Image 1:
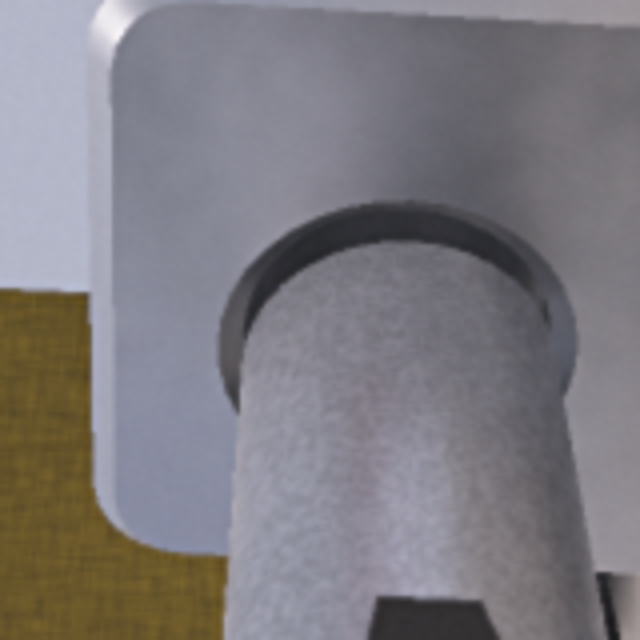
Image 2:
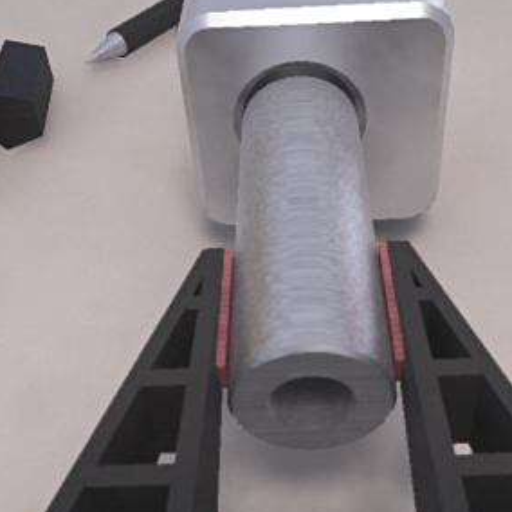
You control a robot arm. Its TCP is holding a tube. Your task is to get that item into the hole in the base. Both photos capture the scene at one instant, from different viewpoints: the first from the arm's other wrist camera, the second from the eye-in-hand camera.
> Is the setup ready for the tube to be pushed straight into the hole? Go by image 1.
Yes. It's lined up and straight, so guide it straight in.
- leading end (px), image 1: (398, 372)
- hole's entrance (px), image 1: (397, 353)
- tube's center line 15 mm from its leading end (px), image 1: (406, 506)
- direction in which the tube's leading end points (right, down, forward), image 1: [0.00, -0.55, 0.84]
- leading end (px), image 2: (299, 127)
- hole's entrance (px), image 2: (299, 121)
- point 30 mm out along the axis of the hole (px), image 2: (303, 212)
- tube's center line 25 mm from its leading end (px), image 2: (303, 203)
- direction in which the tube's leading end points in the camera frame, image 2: [-0.01, -0.67, 0.74]
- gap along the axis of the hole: 2 mm
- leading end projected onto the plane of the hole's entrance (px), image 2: (299, 121)
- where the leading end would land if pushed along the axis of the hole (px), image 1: (397, 354)
